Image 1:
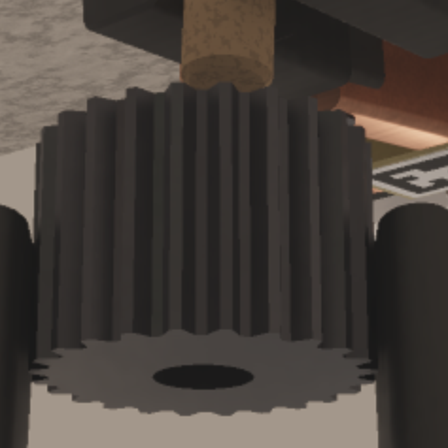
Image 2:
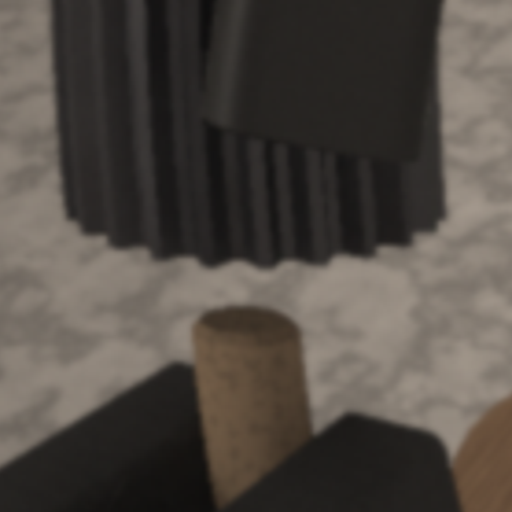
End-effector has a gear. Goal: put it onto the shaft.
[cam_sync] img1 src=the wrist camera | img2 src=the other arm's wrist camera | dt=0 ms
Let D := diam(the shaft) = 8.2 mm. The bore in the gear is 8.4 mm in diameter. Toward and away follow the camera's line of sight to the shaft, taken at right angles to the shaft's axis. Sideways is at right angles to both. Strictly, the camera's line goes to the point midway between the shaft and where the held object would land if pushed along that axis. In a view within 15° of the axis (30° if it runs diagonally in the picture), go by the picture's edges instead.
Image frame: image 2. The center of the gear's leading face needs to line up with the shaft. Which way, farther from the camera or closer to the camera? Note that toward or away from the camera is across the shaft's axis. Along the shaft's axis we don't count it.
closer
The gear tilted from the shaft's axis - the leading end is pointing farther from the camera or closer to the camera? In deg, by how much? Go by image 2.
farther, 2.5 deg
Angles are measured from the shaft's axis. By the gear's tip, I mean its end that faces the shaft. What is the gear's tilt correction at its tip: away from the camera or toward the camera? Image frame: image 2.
The tip needs 2.5° toward the camera.
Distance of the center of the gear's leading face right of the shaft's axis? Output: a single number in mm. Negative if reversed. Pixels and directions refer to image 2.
1
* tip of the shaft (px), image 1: (226, 83)
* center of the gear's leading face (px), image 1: (203, 153)
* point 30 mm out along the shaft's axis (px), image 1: (212, 411)
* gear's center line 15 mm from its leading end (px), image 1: (203, 320)
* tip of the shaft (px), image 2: (244, 319)
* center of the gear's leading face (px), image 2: (254, 207)
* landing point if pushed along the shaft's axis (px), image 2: (263, 311)
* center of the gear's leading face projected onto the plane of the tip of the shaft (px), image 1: (207, 74)
